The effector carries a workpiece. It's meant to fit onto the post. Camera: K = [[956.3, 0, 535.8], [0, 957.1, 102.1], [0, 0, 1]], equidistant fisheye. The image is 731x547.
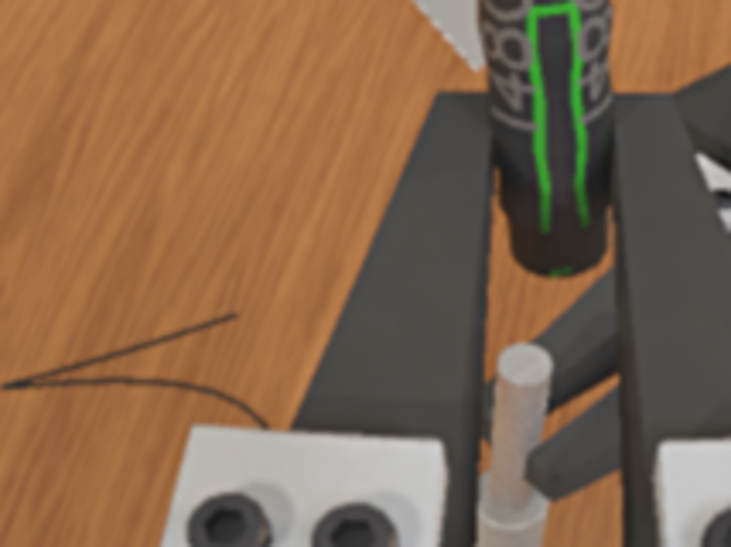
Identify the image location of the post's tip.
(524, 364)
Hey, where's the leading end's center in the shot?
(559, 244)
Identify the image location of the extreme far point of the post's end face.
(527, 344)
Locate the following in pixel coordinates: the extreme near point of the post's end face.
(522, 384)
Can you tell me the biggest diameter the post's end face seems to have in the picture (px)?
54 px
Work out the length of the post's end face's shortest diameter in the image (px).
41 px
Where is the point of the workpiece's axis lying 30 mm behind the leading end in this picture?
(545, 34)
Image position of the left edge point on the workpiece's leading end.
(509, 243)
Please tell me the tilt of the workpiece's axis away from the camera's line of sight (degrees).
45°
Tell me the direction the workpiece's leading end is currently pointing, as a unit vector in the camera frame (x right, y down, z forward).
[0.06, 0.81, 0.59]
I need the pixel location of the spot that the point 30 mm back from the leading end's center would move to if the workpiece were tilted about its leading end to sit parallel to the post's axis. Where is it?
(586, 31)
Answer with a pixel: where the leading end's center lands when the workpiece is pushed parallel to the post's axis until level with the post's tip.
(538, 400)
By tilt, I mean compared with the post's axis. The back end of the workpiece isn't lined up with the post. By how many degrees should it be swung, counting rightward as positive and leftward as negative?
+8°
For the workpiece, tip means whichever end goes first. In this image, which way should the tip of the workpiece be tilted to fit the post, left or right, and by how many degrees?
Left, 8 degrees
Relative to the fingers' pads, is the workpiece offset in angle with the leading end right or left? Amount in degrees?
right, 3°
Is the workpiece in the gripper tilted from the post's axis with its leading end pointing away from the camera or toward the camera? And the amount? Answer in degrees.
away, 2°
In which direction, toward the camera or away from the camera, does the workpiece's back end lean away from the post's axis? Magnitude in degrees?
toward, 2°
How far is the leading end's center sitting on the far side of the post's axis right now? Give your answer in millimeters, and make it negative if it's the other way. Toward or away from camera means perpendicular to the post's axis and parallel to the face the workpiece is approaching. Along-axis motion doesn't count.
-6.5
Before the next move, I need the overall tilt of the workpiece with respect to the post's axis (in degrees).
8°
